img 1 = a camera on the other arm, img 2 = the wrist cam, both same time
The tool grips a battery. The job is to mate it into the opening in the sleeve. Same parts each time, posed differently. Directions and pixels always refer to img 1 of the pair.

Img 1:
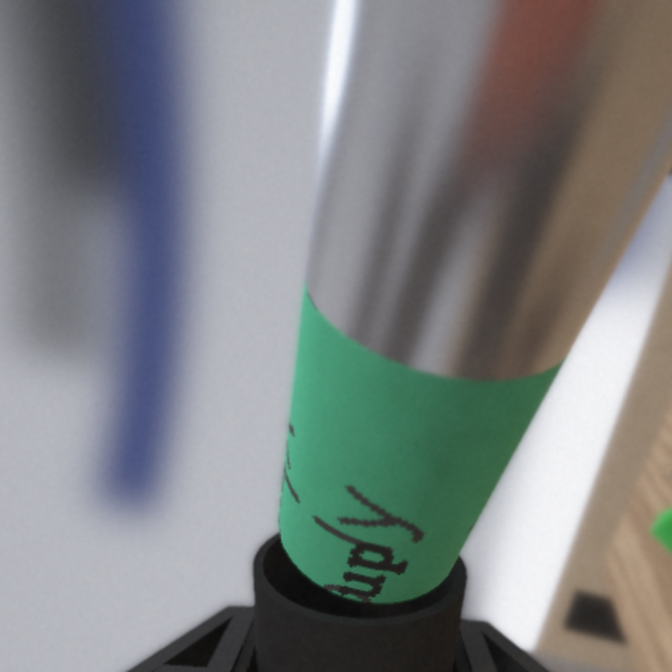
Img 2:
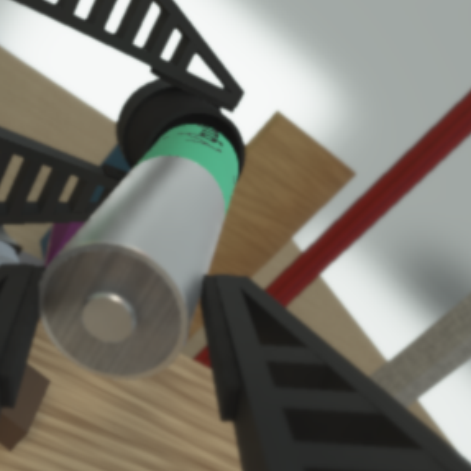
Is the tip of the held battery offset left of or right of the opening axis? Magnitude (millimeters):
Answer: right, 1 mm
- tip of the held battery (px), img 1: (368, 527)
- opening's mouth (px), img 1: (359, 562)

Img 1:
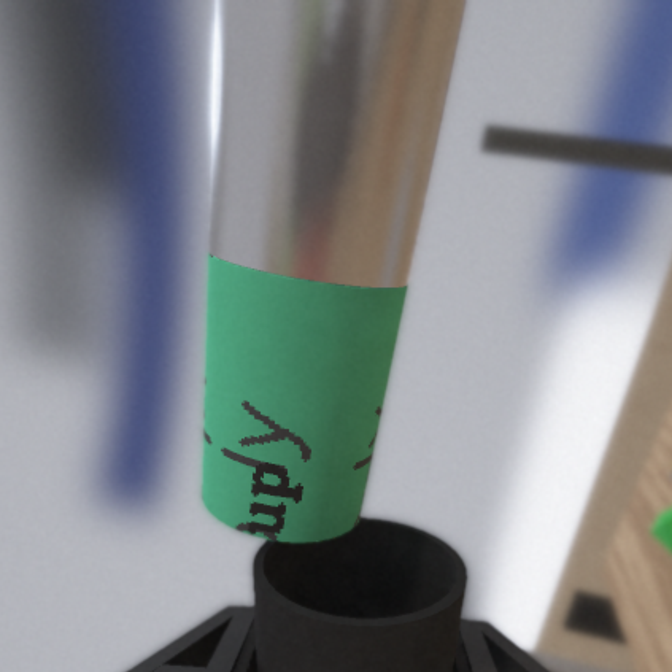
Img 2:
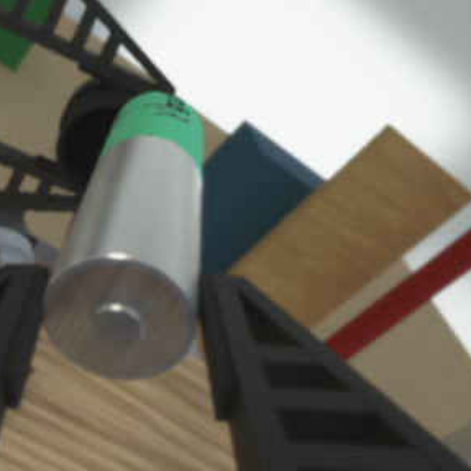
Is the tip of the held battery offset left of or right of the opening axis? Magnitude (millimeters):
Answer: left, 10 mm
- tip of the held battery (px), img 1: (282, 502)
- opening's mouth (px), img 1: (359, 562)

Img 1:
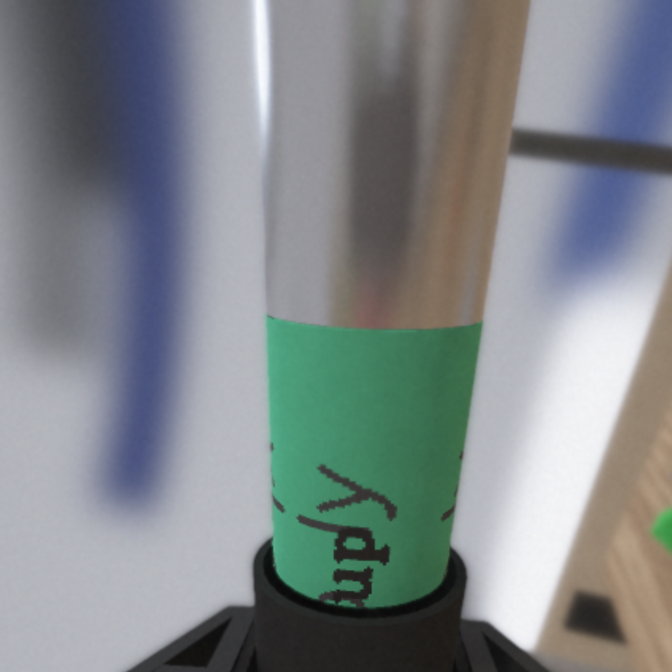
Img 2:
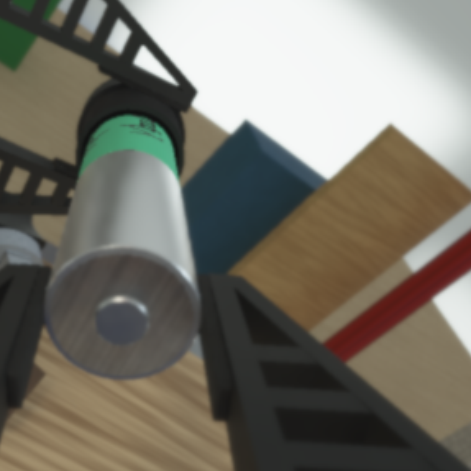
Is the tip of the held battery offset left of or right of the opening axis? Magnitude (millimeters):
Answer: 0 mm
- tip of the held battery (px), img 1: (359, 561)
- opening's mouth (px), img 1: (359, 562)

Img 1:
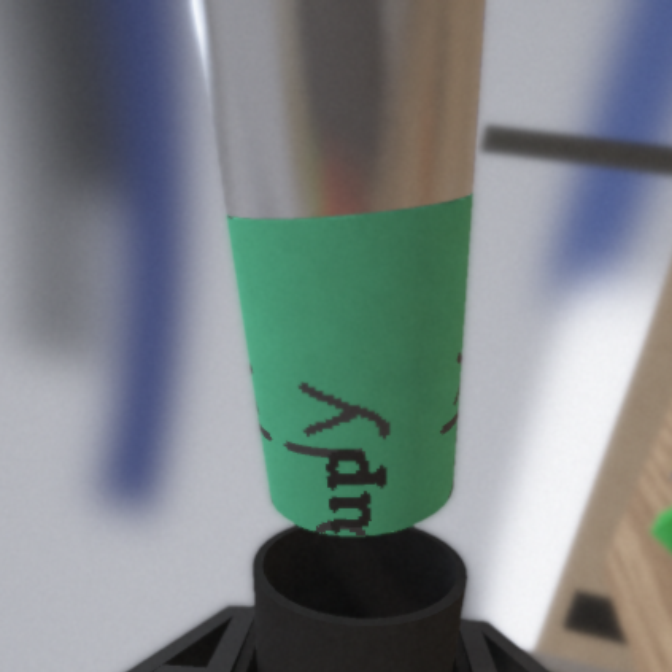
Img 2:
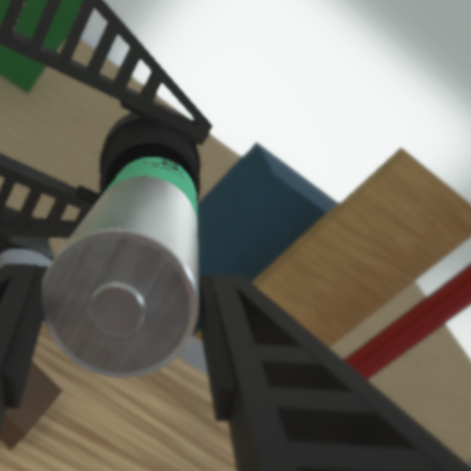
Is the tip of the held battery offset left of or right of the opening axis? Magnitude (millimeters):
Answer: 0 mm
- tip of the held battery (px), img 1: (360, 487)
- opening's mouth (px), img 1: (359, 562)
